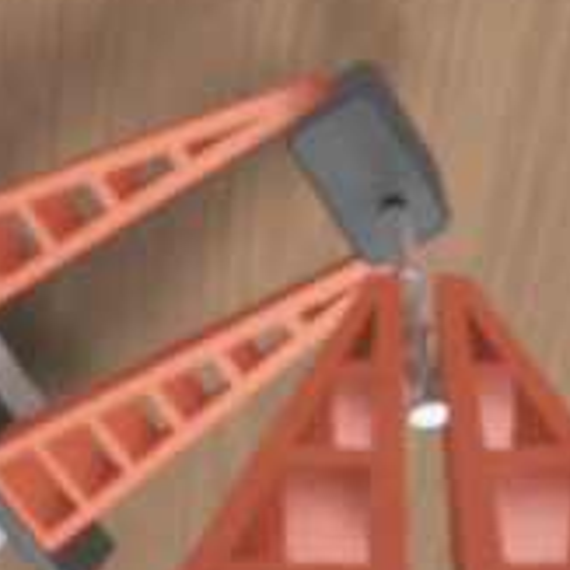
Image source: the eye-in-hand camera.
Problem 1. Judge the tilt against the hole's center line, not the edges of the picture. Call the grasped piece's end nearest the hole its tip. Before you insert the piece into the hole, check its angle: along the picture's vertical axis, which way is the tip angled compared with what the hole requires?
Up

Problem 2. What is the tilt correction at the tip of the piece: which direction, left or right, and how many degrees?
Right, 2°

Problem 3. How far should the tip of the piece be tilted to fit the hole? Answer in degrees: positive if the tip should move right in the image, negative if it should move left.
+2°

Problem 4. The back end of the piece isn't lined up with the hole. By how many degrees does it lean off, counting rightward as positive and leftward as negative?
+2°
